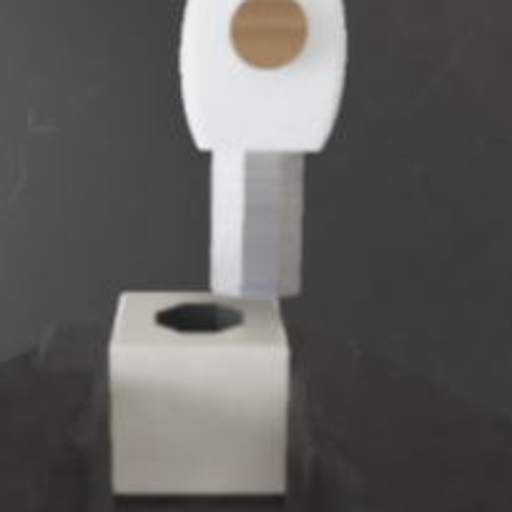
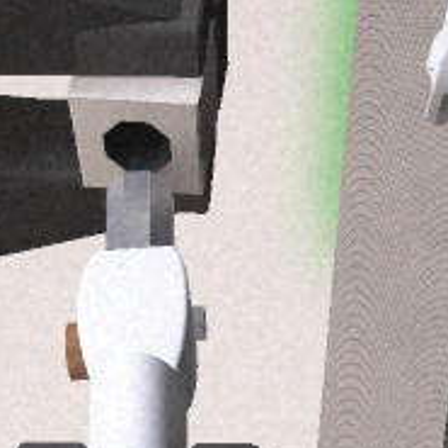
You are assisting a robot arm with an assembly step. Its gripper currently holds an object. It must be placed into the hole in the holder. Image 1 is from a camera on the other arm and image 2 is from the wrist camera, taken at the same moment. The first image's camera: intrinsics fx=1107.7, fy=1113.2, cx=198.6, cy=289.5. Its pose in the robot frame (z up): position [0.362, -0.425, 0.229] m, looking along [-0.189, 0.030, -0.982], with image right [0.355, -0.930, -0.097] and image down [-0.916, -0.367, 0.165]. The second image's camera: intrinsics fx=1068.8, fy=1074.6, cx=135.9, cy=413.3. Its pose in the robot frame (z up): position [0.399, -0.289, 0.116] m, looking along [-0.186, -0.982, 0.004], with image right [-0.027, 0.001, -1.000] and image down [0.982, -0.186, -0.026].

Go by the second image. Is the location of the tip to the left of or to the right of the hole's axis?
right
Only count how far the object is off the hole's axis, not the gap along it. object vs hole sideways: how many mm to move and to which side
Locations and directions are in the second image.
2 mm, left
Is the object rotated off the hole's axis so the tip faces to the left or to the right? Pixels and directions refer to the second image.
left
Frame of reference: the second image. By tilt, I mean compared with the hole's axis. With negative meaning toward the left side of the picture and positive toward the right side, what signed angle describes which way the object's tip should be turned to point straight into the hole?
+10°
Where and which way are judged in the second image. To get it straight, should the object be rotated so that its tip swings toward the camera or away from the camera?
Toward the camera
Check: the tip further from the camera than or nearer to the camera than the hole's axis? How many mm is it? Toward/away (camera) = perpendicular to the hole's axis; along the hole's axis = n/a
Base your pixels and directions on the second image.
5 mm further
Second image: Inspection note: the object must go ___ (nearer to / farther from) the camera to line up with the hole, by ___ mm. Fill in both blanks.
Nearer to, 5 mm
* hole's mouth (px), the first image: (199,317)
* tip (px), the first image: (254,291)
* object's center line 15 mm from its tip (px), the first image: (257,144)
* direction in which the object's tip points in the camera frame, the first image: [-0.01, 0.99, 0.15]
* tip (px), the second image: (141,192)
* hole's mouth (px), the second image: (137,147)
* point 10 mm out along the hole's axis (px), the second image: (123,203)
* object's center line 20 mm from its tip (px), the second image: (140,311)
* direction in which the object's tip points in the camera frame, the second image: [0.01, -0.86, 0.51]
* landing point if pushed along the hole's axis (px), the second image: (144,178)
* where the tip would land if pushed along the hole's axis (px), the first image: (254,316)
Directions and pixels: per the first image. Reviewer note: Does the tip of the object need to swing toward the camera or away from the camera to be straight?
The tip needs to swing 10° away from the camera.
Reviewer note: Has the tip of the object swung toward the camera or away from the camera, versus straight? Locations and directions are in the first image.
The tip has swung 10° toward the camera.
